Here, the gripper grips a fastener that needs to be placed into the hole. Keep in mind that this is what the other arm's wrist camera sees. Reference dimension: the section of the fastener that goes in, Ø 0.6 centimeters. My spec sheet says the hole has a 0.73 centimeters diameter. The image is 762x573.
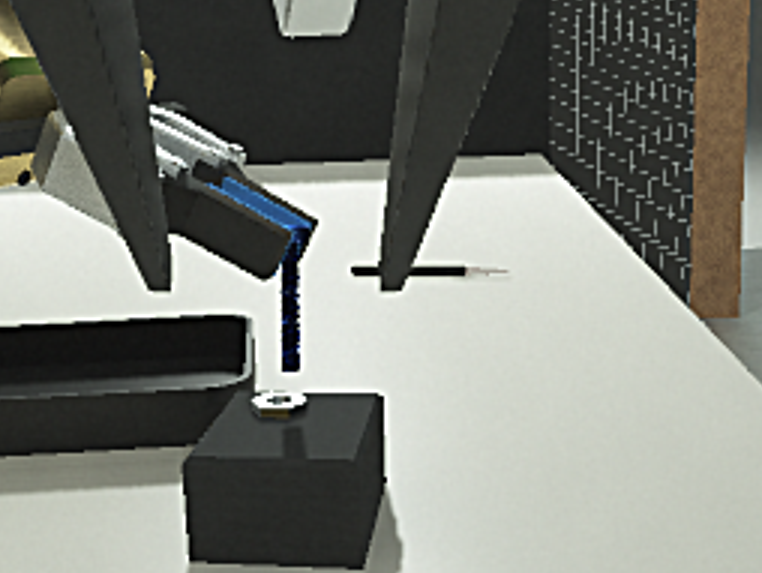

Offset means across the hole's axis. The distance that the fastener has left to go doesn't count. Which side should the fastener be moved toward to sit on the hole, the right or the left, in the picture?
left
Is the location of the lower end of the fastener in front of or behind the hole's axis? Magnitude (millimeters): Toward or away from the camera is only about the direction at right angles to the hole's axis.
Hard to tell from this view: somewhere between 4.0 mm in front and 8.0 mm behind. A closer look or another angle would help.
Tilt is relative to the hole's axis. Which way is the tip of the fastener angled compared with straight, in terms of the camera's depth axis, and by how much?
Toward the camera, 6°
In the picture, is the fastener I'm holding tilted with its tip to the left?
Yes
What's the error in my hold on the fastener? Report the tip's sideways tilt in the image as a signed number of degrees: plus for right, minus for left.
-3°
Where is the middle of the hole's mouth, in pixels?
(279, 399)
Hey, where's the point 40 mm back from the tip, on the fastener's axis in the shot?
(289, 231)
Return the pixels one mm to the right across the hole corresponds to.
3.5
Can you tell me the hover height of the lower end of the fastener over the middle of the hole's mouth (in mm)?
8.2 mm
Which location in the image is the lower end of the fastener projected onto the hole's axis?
(277, 372)
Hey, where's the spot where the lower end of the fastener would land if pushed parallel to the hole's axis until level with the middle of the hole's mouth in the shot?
(292, 397)
